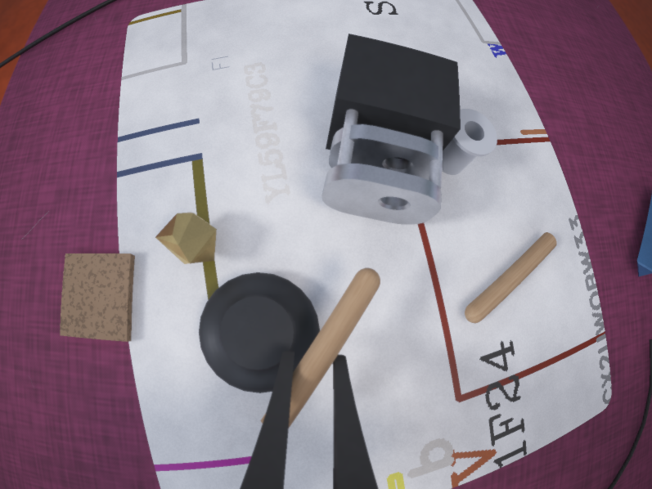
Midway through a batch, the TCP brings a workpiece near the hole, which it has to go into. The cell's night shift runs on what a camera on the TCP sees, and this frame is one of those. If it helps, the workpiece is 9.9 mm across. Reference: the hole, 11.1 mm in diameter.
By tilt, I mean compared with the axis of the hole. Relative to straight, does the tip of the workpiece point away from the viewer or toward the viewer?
away
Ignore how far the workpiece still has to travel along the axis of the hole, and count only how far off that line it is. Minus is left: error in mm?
-4.4 mm
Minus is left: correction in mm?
4.4 mm
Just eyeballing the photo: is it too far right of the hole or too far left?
It's too far left.
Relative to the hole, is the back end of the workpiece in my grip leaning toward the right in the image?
No
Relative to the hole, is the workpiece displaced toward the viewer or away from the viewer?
Toward the viewer
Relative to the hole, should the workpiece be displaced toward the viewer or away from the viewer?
Away from the viewer
